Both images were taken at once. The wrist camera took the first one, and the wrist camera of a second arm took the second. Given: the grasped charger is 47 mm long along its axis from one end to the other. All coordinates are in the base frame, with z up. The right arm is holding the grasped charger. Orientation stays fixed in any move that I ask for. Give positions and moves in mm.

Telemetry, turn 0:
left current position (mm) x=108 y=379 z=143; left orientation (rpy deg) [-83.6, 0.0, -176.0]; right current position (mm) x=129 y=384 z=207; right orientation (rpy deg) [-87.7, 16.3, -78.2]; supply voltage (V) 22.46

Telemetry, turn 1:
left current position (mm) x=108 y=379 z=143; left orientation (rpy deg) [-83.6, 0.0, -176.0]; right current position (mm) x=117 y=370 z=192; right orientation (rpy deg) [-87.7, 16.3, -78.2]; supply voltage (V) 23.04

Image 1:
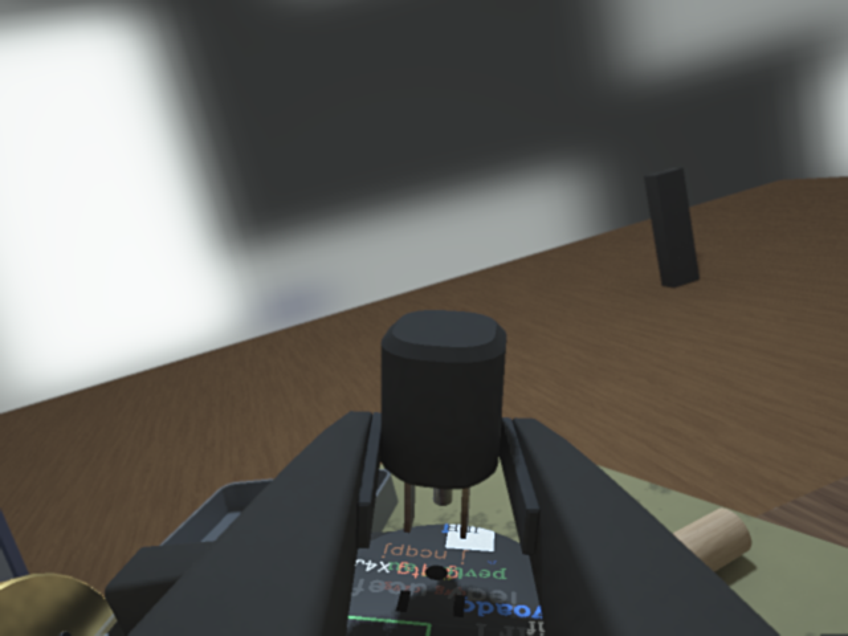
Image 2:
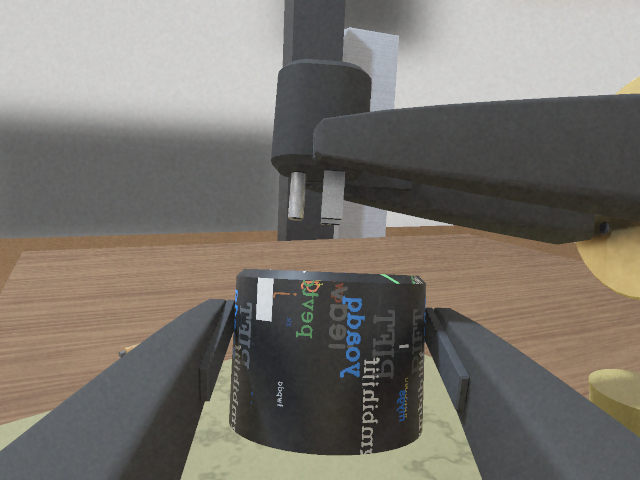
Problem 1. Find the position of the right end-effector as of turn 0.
x=129 y=384 z=207

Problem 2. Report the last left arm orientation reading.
[-83.6, 0.0, -176.0]
